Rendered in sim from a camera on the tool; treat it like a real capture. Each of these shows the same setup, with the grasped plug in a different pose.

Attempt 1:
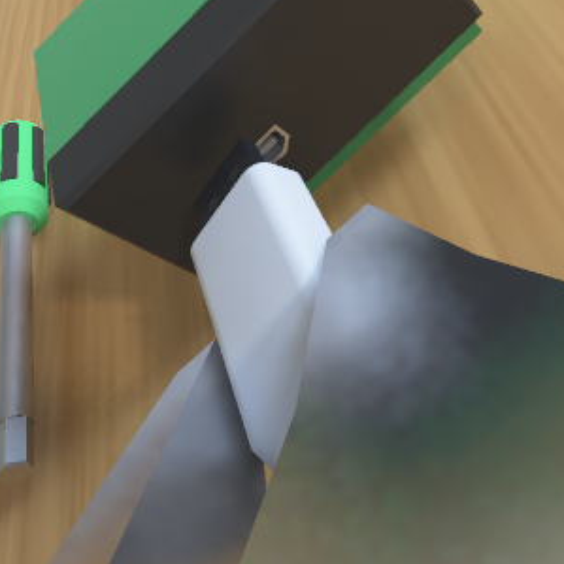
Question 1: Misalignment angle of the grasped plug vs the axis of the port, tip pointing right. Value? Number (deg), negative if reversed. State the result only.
1.5
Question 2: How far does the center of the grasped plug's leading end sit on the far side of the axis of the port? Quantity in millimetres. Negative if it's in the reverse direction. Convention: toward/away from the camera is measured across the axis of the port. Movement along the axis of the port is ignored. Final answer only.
-6
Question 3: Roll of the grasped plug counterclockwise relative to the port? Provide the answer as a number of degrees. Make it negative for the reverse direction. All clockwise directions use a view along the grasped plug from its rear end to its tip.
14.1
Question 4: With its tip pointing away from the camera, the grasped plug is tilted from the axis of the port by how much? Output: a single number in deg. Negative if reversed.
-1.5
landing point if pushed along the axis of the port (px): [217, 152]

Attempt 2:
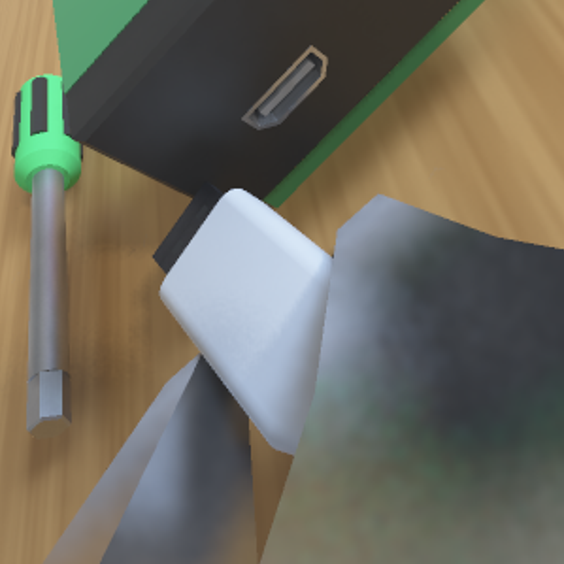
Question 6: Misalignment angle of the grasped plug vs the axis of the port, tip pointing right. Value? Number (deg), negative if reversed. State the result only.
-17.3
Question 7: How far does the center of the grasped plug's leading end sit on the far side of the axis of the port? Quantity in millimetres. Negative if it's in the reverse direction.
14
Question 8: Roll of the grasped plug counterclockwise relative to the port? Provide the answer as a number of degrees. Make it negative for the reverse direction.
-3.9
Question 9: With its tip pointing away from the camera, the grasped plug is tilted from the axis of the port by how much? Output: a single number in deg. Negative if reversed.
9.0
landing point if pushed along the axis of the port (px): [185, 212]
